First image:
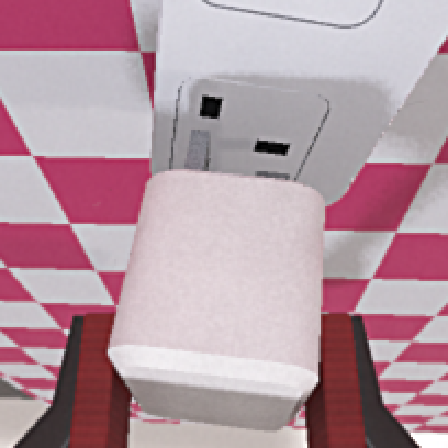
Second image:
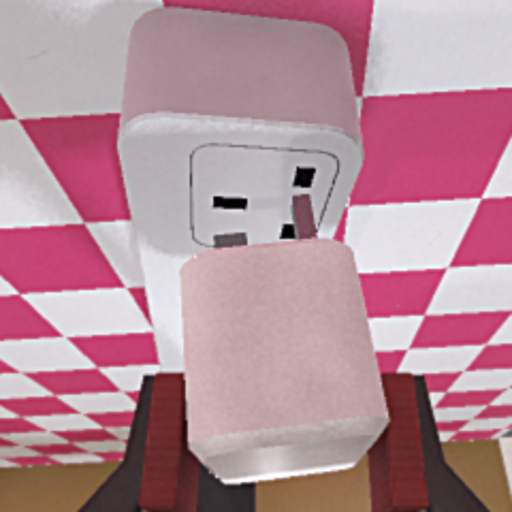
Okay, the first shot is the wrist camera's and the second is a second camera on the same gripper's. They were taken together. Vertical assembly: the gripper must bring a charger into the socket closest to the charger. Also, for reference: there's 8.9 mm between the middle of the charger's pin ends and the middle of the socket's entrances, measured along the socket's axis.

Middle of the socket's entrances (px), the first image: [242, 143]
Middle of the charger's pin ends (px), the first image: [241, 173]
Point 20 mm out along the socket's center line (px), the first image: [239, 211]
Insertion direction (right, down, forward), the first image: [0.05, -0.89, 0.45]
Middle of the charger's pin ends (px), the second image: [260, 233]
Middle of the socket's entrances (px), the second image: [259, 204]
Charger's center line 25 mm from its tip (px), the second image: [272, 325]
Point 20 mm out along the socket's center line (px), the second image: [262, 272]
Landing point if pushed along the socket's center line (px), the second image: [259, 204]
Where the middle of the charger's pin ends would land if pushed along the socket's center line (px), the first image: [242, 143]
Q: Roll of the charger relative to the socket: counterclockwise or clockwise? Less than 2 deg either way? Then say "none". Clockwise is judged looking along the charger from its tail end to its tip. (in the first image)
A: Counterclockwise
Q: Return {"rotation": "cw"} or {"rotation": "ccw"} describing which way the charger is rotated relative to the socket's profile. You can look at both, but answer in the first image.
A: {"rotation": "ccw"}
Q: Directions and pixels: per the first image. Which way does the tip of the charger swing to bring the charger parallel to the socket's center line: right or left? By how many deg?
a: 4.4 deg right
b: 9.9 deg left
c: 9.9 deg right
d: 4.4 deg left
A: d
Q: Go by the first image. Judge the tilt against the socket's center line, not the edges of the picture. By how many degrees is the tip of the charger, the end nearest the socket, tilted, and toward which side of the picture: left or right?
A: 4.4° to the right
